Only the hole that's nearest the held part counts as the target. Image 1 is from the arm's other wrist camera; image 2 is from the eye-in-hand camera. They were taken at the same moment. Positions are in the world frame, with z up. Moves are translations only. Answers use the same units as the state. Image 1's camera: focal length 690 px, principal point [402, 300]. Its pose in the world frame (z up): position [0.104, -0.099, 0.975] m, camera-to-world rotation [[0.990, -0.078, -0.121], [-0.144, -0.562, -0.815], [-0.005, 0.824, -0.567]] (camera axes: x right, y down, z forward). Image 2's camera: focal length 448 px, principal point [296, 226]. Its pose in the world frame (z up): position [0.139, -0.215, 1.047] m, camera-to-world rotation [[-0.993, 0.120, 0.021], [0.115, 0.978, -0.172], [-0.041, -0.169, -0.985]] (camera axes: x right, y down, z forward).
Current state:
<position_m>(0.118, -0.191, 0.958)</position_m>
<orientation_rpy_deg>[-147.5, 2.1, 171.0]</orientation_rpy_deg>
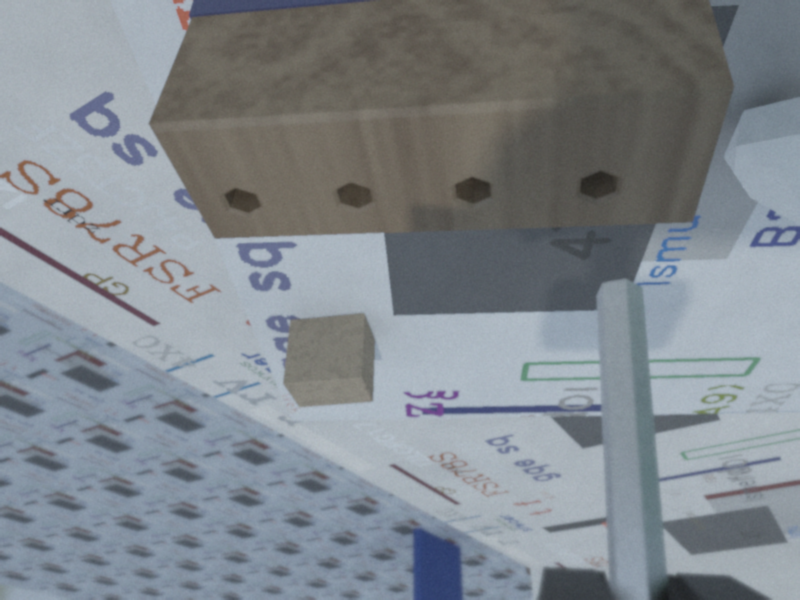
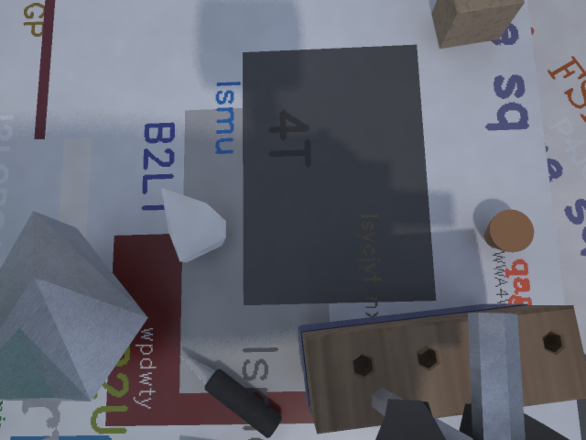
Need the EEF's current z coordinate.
0.958 m
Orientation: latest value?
[-147.5, 2.1, 171.0]
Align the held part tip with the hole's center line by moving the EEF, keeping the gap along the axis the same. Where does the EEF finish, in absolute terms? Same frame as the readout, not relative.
(0.118, -0.197, 0.958)
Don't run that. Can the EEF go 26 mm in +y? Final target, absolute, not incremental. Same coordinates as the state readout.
(0.118, -0.165, 0.958)
